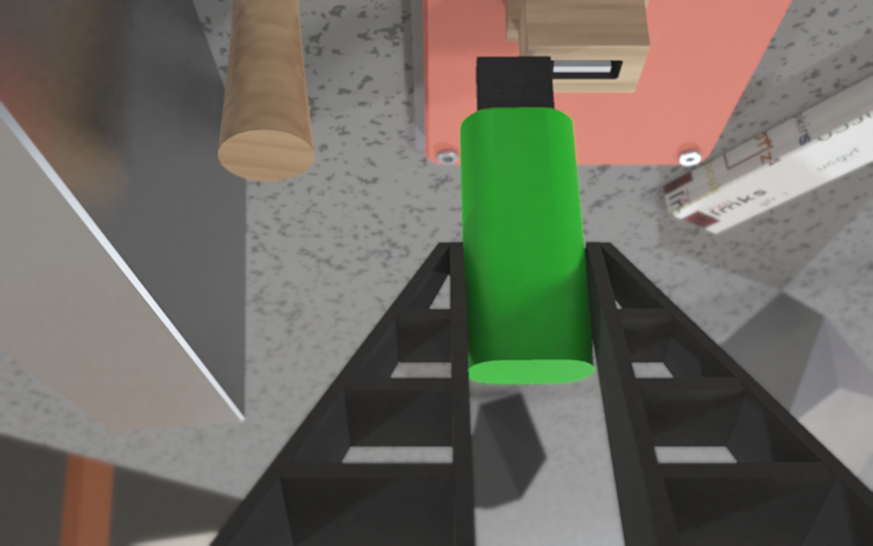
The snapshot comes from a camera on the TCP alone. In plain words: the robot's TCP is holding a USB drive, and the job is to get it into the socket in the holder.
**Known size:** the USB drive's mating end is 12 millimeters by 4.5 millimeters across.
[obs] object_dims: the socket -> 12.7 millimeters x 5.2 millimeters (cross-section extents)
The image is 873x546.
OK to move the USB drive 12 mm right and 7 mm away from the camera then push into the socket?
Yes. It's already straight, so go ahead.

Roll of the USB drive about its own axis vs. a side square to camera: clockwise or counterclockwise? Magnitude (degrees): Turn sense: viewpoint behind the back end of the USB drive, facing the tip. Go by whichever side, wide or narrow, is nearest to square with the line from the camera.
Clockwise, 7°

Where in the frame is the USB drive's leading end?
[512, 64]

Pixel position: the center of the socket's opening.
[583, 69]

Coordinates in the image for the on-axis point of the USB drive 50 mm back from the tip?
[529, 354]

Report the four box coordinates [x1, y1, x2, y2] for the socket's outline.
[543, 59, 623, 79]

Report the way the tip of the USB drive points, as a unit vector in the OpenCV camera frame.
[-0.01, -0.91, 0.42]

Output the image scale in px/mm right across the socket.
6.0

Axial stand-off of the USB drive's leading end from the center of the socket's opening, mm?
2 mm

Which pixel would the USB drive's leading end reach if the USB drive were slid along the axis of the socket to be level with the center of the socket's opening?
[512, 51]

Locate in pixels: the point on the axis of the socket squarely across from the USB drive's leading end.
[584, 81]
